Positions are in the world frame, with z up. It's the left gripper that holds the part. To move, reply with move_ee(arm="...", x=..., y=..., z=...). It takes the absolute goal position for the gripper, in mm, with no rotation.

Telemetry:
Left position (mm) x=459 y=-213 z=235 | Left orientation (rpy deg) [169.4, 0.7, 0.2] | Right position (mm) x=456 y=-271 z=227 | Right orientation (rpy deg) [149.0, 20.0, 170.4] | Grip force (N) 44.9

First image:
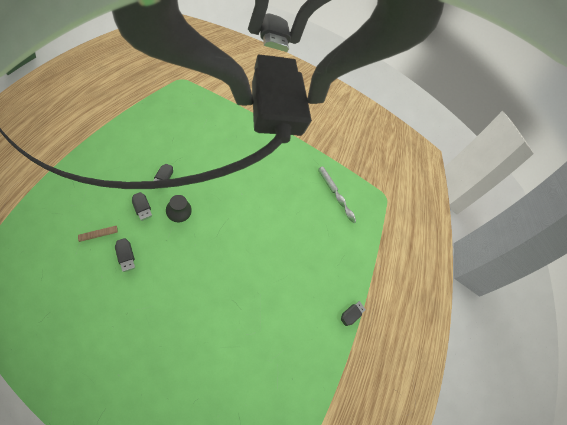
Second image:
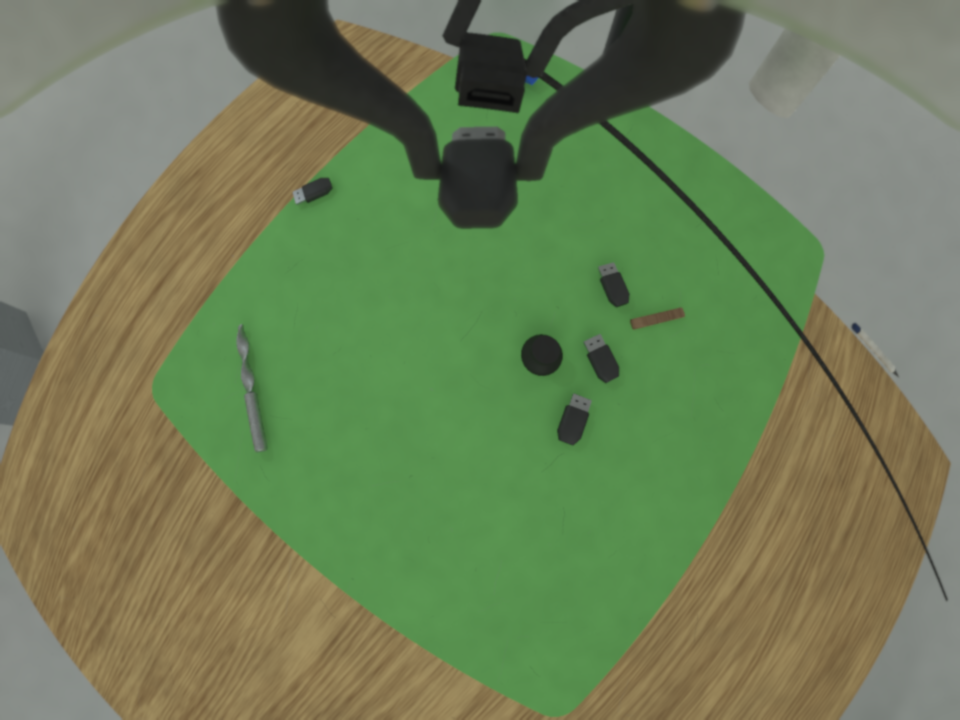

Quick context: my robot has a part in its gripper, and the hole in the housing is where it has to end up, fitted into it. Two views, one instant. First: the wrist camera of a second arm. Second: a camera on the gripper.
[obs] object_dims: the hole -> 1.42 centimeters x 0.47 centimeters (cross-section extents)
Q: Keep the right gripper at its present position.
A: move_ee(arm="right", x=456, y=-271, z=227)
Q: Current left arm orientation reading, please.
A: [169.4, 0.7, 0.2]
